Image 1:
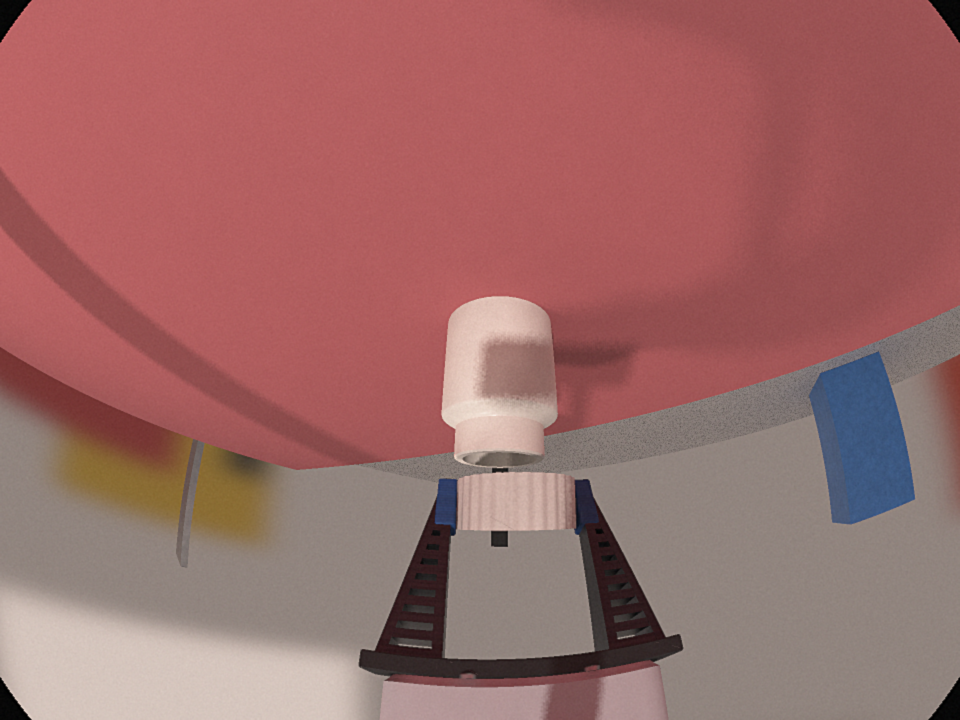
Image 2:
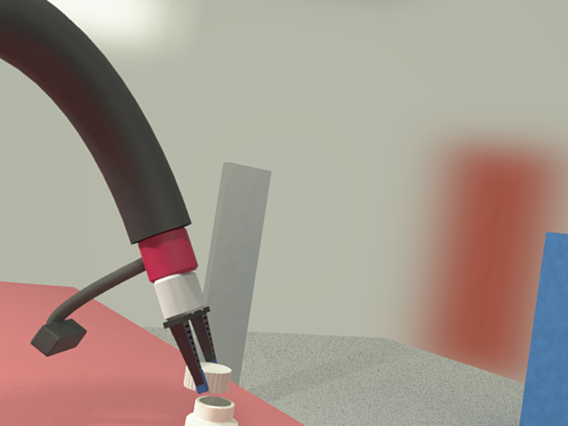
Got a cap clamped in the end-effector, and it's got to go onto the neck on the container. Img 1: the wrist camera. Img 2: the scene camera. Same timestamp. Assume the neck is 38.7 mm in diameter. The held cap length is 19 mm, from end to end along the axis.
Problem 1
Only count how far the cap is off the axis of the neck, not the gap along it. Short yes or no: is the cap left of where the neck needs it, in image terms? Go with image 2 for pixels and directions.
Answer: Yes

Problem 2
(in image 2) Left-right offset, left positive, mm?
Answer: 11.2 mm

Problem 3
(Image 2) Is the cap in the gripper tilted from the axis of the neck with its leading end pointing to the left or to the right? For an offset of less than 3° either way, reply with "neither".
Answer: neither

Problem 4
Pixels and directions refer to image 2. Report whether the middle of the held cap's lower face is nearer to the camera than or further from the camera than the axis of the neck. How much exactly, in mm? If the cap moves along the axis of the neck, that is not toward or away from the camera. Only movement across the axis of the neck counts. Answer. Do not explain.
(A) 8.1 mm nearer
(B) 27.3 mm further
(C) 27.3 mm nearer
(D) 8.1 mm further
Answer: D

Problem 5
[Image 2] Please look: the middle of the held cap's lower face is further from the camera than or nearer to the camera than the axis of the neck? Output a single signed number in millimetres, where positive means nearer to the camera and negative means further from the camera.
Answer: -8.1
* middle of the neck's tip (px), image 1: (499,460)
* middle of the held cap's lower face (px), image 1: (516,481)
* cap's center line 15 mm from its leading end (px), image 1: (516,519)
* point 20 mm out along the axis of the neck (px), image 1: (498,506)
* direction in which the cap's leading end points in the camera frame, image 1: [0.02, -0.89, 0.46]
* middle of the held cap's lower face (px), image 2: (206,386)
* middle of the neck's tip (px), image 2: (215,401)
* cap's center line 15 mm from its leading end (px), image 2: (208,371)
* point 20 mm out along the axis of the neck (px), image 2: (218,381)
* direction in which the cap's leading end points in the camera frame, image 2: [-0.15, 0.99, -0.03]
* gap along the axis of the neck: 11.0 mm
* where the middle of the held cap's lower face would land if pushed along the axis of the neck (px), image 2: (204,397)
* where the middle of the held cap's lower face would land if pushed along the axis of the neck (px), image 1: (516,454)
